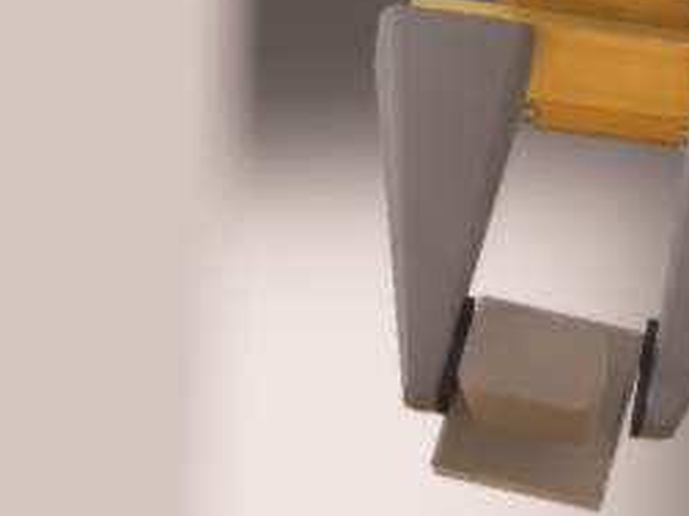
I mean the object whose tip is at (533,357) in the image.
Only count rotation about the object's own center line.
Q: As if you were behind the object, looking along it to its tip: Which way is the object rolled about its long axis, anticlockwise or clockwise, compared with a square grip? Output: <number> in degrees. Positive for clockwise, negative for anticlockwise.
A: -6.1

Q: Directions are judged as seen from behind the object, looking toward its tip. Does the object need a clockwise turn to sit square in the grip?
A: Yes

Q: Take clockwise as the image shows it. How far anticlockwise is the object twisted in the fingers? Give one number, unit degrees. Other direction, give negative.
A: -6.1

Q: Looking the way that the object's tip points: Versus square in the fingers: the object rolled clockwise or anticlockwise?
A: Anticlockwise
